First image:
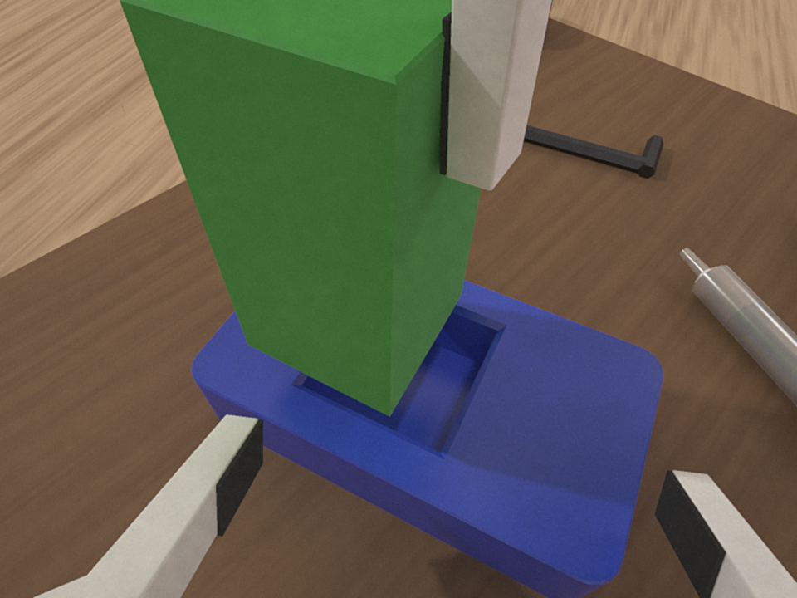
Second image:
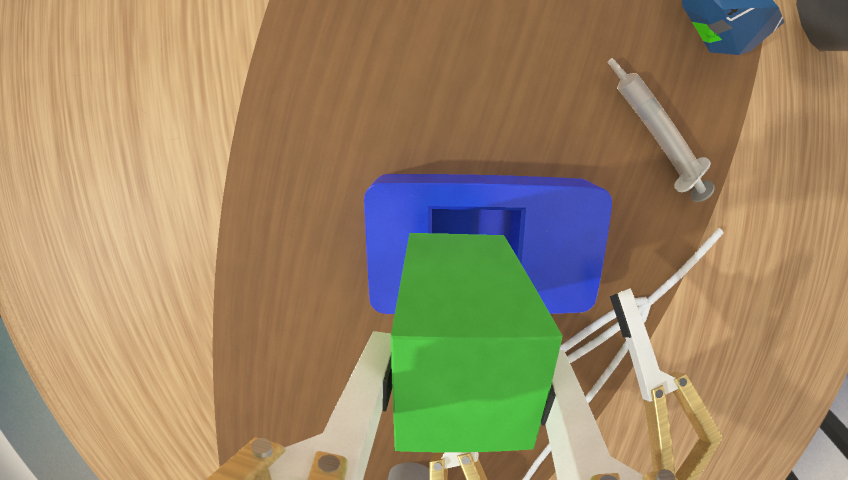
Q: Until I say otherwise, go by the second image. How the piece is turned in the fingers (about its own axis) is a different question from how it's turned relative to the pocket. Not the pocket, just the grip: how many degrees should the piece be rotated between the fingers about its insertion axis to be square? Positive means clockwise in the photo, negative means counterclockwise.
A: 4°

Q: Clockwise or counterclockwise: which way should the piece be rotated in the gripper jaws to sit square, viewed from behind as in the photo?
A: Clockwise

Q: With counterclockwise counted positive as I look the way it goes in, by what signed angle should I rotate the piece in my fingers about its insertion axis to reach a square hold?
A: -4°

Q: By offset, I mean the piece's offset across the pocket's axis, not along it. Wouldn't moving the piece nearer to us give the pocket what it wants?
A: Yes

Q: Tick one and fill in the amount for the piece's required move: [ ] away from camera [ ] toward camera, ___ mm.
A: Toward camera, 3 mm

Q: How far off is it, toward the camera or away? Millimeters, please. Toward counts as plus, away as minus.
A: -3 mm

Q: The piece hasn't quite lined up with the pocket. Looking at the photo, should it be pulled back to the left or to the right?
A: It should be pulled back to the right.

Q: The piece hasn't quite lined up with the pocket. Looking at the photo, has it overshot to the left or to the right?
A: It has overshot to the left.

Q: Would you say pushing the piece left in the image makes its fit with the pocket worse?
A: Yes
